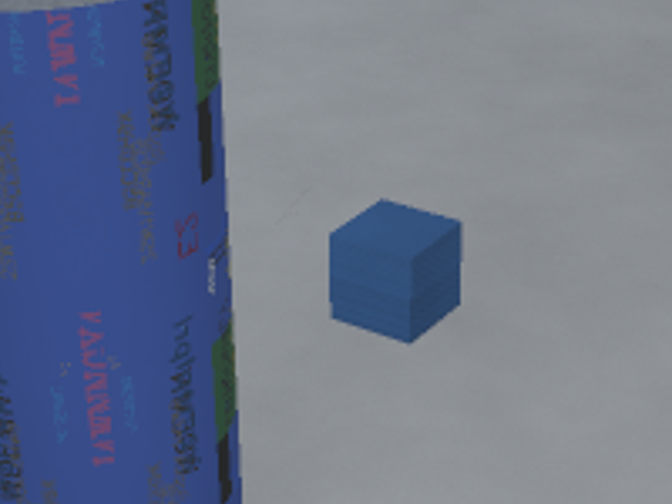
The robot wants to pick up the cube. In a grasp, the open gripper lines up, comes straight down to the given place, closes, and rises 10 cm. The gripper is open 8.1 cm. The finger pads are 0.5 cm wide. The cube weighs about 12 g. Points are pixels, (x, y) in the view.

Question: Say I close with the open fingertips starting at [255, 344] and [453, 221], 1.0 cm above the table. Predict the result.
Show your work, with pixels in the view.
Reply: Way in: clear.
The fingers overlap it by 1.4 cm from their tips.
Width at the pads: 2.4 cm
Once gripped, the pads press on it about 5° from head-on.
Weight: about 12 g
Center of mass: [395, 270], 0.6 cm horizontally from the middle of where it's gripped
The pads can hold that.
Answer: It's held firmly, and lifts cleanly.
